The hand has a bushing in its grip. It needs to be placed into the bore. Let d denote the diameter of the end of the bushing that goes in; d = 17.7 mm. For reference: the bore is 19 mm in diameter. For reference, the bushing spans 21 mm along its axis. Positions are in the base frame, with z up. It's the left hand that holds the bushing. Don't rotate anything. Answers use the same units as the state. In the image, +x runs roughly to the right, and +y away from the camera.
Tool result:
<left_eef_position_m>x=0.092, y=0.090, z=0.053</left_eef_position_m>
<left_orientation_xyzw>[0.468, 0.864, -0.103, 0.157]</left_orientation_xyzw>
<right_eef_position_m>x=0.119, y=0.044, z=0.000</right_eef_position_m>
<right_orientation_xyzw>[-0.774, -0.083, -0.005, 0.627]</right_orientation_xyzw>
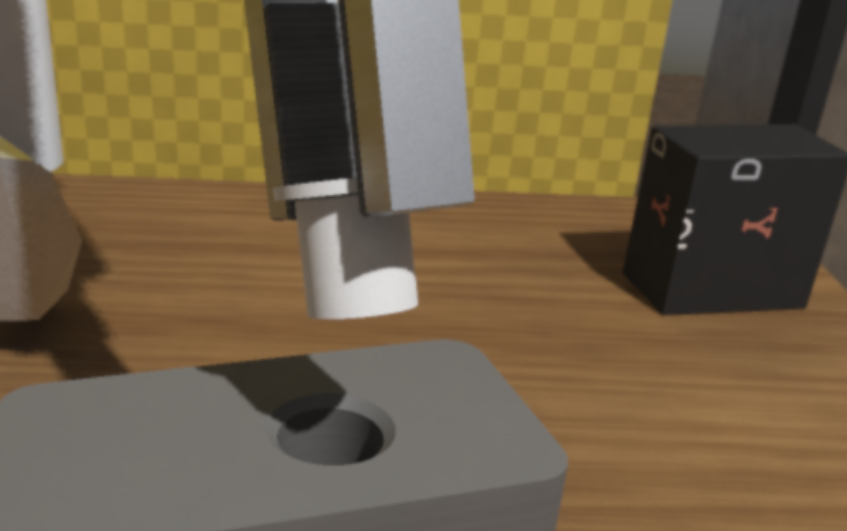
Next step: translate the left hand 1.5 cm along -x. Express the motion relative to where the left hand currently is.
x=-0.015, y=0.000, z=0.000

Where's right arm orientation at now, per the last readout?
[-0.774, -0.083, -0.005, 0.627]
